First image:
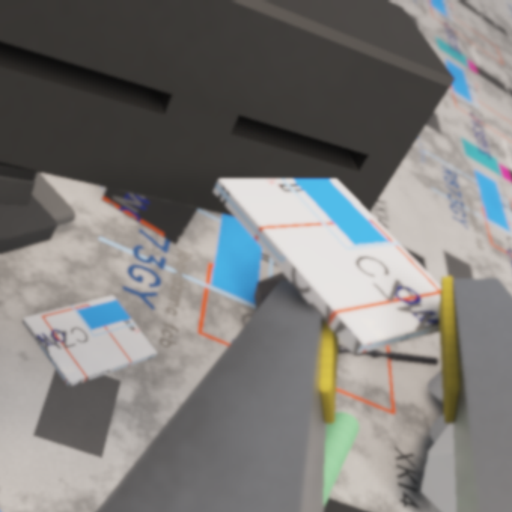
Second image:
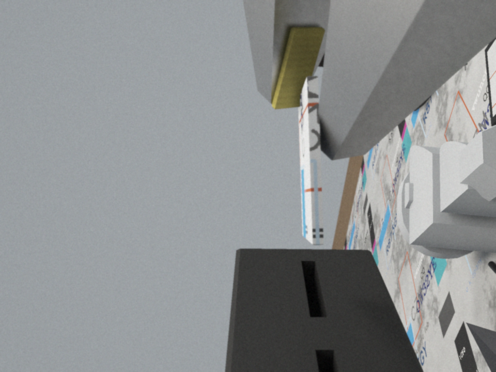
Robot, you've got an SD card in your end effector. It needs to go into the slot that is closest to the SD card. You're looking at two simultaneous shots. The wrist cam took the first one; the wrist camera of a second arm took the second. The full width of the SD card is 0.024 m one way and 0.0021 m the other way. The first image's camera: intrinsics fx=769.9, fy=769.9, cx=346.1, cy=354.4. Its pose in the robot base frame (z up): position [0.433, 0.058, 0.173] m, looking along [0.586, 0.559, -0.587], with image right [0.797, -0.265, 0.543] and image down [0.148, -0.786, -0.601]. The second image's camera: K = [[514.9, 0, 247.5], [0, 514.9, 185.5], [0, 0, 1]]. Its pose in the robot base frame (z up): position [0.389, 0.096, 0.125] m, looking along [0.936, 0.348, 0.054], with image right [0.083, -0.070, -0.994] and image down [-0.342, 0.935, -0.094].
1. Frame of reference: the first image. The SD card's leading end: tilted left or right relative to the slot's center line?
Left
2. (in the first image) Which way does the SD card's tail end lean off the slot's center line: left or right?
Right
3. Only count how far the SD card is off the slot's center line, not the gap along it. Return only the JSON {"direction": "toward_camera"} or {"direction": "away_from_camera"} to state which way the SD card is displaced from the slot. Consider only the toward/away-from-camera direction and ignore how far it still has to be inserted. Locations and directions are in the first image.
{"direction": "toward_camera"}
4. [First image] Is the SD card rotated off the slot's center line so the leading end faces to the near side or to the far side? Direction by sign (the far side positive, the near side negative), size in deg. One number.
-14
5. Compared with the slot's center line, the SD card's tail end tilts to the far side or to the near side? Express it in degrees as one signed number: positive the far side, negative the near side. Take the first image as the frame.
14
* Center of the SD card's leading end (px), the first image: [278, 184]
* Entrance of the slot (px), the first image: [302, 144]
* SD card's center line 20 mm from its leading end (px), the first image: [361, 274]
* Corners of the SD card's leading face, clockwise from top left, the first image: [218, 178], [335, 178], [330, 189], [212, 190]
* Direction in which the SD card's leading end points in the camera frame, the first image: [-0.60, -0.70, 0.38]
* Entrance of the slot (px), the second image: [312, 286]
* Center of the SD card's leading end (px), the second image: [312, 240]
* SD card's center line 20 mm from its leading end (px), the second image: [308, 145]
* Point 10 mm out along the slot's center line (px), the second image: [314, 249]
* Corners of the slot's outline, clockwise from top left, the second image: [301, 260], [315, 261], [327, 317], [310, 317]
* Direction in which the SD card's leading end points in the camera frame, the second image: [0.03, 1.00, -0.03]
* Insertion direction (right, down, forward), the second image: [0.00, 0.94, 0.34]
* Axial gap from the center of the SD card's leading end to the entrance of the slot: 17.6 mm
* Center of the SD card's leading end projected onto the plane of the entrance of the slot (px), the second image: [308, 311]
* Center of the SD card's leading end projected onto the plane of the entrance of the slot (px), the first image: [251, 117]
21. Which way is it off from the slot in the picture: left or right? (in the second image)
Left
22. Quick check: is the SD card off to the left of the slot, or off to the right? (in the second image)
It's off to the left.
